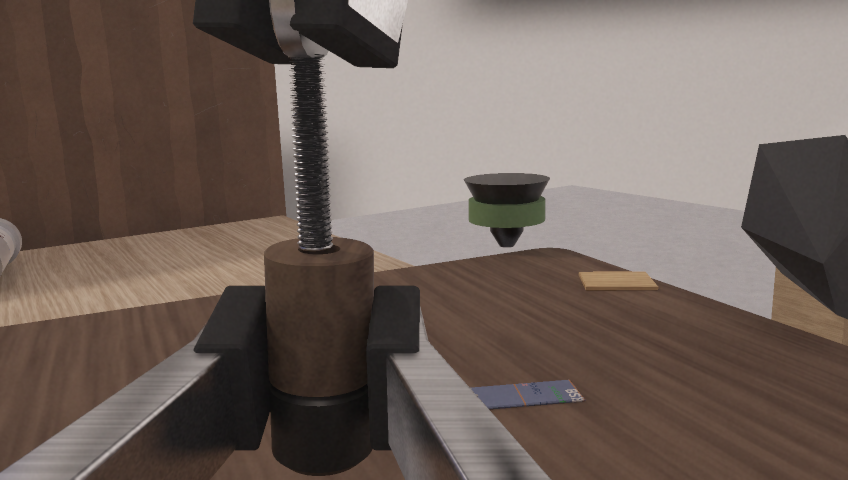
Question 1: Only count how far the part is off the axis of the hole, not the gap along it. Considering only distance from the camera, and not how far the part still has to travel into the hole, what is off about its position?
It is too close to the camera

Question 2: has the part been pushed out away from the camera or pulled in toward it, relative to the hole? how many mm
pulled in toward the camera, 1.5 mm

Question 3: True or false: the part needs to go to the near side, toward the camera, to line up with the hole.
False

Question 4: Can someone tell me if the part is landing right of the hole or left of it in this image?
It's landing left of it.

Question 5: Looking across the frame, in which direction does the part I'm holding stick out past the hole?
To the left.

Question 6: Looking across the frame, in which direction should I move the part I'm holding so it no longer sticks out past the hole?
To the right.
